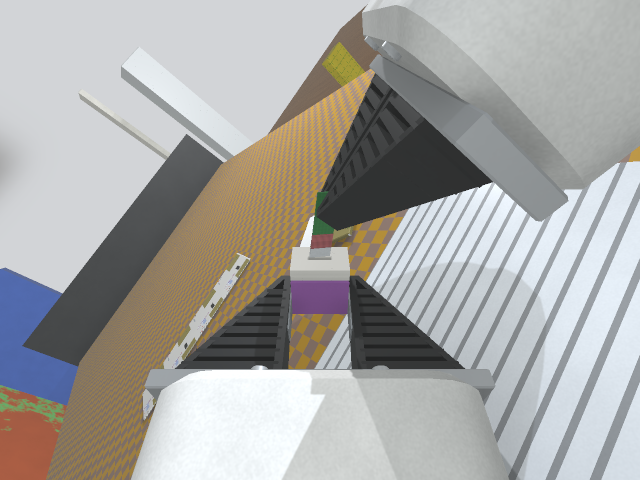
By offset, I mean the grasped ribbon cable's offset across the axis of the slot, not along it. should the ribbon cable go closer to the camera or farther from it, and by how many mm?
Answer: farther from the camera, 4 mm

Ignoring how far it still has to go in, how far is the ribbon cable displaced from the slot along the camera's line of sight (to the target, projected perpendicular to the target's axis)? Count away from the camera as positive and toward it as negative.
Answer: -4 mm

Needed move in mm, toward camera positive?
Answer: -4 mm

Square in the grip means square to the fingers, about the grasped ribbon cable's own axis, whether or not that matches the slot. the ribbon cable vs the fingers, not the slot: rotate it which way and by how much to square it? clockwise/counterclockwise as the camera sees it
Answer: clockwise, 18°

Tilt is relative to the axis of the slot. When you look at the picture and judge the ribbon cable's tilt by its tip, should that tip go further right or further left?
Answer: The tip should go further right.

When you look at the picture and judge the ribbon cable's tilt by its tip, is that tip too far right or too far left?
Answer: The tip is too far left.

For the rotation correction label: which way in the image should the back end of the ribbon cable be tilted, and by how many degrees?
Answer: Left, 7°

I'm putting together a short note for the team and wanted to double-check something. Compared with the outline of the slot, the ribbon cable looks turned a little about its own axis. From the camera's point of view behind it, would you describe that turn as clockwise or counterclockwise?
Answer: Counterclockwise
